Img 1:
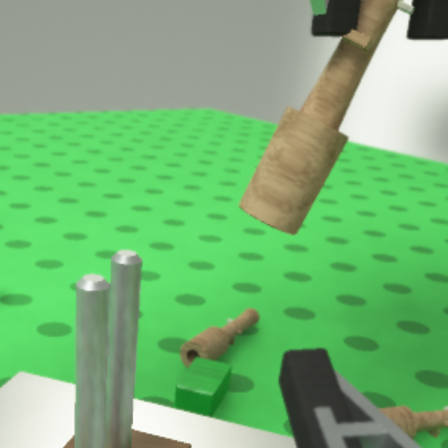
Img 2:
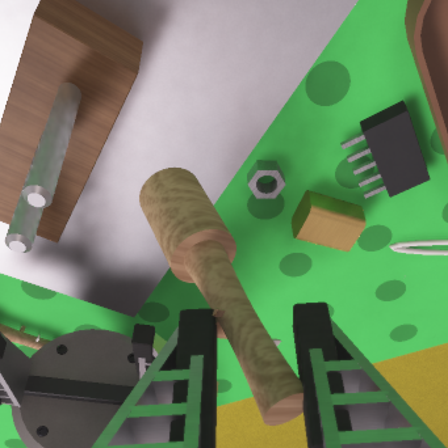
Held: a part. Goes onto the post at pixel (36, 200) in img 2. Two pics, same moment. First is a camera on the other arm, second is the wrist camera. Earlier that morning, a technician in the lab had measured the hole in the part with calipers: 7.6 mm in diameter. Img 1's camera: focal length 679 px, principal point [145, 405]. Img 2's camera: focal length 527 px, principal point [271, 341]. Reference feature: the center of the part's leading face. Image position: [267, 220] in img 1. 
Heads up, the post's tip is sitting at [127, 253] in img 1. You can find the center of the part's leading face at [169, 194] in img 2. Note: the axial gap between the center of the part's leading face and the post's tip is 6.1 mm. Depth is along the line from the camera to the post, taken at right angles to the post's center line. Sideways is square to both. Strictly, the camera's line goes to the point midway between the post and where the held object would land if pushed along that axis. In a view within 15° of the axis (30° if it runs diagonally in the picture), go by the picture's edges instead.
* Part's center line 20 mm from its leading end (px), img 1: [309, 138]
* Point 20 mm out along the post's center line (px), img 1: [131, 160]
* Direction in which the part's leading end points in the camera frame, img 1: [-0.41, 0.81, 0.43]
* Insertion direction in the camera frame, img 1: [-0.06, 0.86, 0.51]
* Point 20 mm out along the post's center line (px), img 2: [19, 252]
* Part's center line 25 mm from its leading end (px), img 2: [206, 260]
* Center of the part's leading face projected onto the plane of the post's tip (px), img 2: [170, 180]
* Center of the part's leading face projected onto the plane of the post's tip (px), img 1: [263, 245]

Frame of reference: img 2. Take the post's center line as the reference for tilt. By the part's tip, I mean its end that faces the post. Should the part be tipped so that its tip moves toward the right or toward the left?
Its tip should move toward the right.

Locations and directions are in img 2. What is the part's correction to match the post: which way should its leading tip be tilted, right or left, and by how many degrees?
Right, 19.9 degrees

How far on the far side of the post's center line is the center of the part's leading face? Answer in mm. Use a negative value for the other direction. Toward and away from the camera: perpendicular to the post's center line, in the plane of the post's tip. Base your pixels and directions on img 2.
-17

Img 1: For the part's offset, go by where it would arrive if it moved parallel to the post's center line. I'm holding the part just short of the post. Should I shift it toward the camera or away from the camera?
I should shift it toward the camera.

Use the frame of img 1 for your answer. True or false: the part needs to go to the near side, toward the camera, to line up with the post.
True
